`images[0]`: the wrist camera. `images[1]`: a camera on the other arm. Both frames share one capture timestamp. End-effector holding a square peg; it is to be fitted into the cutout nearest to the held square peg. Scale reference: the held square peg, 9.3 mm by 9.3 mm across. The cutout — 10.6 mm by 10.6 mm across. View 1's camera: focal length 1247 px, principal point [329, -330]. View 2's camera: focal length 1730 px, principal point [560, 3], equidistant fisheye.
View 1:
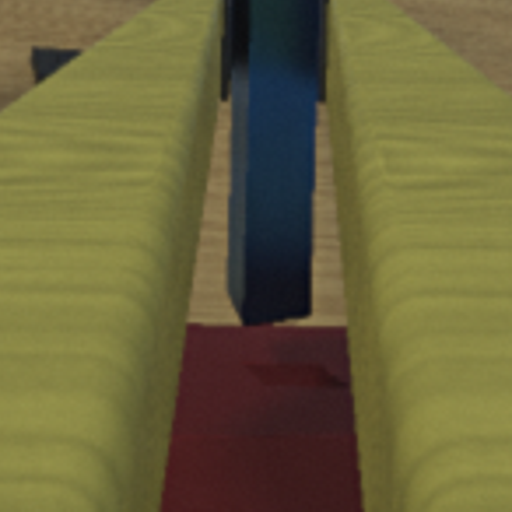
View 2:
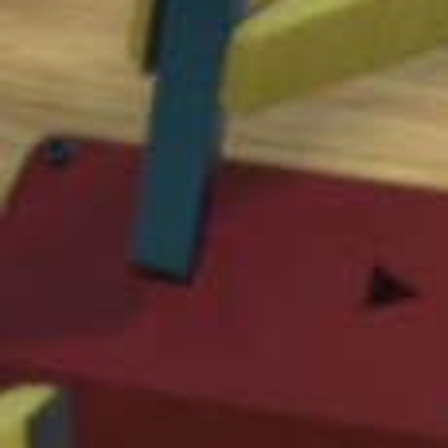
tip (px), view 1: [267, 307]
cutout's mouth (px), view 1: [294, 374]
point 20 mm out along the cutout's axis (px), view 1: [309, 207]
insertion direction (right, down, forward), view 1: [-0.09, 0.96, -0.28]
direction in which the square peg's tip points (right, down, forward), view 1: [-0.03, 1.00, 0.00]
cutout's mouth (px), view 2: [166, 255]
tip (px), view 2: [167, 254]
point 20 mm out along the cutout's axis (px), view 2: [152, 164]
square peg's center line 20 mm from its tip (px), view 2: [184, 146]
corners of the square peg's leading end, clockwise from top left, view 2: [151, 232], [200, 248], [183, 277], [132, 261]
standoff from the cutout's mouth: 6.6 mm
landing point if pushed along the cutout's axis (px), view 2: [171, 283]
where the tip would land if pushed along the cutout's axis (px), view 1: [262, 362]

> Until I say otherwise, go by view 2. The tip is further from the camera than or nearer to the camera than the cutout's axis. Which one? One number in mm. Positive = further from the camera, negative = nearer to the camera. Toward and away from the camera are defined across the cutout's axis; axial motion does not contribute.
-6.0

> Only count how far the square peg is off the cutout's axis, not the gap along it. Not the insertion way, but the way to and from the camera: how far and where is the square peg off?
6.0 mm too close to the camera

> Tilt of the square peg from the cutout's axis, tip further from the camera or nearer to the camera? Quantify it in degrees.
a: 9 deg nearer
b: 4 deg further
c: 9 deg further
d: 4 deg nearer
a

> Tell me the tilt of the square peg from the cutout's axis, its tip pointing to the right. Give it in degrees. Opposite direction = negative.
-14

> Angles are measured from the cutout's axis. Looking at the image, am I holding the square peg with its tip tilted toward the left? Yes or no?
Yes

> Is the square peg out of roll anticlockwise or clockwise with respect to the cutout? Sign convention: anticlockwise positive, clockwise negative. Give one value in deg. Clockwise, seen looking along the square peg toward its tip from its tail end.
-2

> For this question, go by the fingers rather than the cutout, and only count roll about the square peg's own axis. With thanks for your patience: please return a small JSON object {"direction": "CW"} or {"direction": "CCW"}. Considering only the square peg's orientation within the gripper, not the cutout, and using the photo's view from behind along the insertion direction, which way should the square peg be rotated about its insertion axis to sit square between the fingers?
{"direction": "CW"}

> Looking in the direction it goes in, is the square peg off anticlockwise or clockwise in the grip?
anticlockwise
